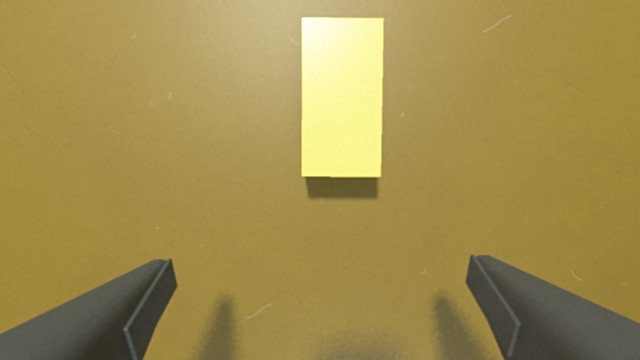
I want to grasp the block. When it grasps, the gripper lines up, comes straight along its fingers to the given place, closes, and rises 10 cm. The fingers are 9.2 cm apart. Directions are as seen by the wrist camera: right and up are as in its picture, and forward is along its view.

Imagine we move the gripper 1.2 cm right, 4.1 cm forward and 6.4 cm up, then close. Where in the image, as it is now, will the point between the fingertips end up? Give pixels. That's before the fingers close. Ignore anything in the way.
(348, 97)

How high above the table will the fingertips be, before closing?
1.4 cm

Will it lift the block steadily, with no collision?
Yes

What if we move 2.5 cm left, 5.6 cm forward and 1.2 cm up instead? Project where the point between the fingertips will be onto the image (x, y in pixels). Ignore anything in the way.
(268, 214)
